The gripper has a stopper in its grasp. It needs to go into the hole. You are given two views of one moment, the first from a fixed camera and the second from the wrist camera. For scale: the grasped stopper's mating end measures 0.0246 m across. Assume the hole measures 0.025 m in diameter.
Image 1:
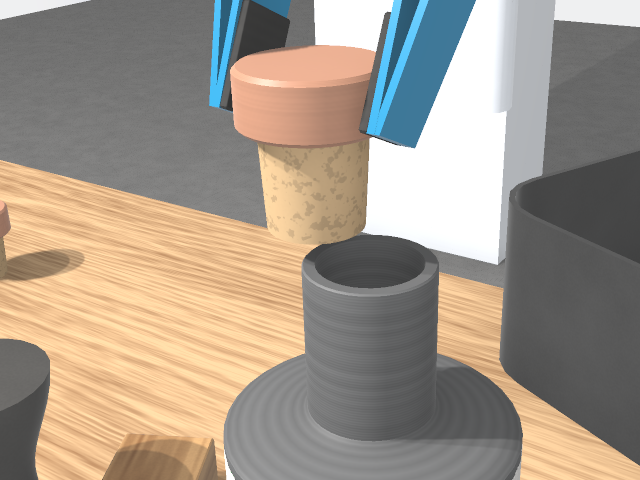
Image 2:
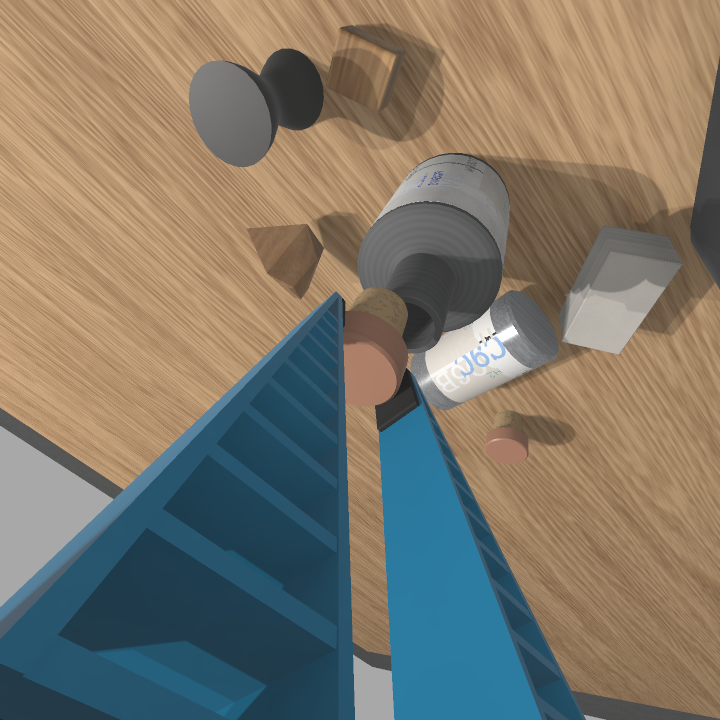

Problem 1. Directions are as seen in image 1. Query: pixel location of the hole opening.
(369,262)
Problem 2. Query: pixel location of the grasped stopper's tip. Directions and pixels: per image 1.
(316,223)
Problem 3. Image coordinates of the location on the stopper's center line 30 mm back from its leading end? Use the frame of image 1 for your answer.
(311,96)
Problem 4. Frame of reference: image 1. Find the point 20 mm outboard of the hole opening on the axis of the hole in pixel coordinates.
(369,179)
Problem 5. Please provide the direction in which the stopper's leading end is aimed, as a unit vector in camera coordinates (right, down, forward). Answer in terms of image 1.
[0.03, 0.91, 0.42]
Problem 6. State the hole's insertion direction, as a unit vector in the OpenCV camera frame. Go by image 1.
[0.03, 0.91, 0.42]
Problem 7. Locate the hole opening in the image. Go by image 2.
(405,326)
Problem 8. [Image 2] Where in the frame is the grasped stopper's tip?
(380,311)
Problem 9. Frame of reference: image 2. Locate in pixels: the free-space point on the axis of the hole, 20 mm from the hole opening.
(394,356)
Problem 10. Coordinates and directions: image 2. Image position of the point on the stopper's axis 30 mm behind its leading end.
(357,359)
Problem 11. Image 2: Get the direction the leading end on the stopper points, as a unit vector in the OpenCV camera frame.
[0.33, -0.65, 0.69]
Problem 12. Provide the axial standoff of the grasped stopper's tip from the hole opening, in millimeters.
6.4 mm
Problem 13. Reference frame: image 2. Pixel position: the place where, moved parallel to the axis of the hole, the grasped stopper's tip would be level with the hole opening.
(384,302)
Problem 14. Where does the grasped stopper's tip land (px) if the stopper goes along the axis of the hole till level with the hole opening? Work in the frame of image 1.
(317,248)
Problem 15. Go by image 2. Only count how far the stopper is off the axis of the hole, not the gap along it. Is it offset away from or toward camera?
Toward
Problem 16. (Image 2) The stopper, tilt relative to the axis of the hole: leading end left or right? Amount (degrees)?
0°
